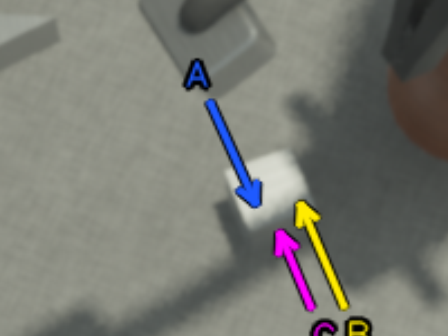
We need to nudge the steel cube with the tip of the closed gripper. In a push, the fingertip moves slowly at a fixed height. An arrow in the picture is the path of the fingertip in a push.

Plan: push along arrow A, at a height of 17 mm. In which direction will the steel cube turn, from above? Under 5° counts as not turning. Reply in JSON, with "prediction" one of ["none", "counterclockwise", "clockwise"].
{"prediction": "counterclockwise"}

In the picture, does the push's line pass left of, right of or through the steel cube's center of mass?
Left of it

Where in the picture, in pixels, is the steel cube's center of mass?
(270, 202)

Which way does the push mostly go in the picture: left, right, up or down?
down

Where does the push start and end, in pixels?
From (210, 102) to (255, 203)
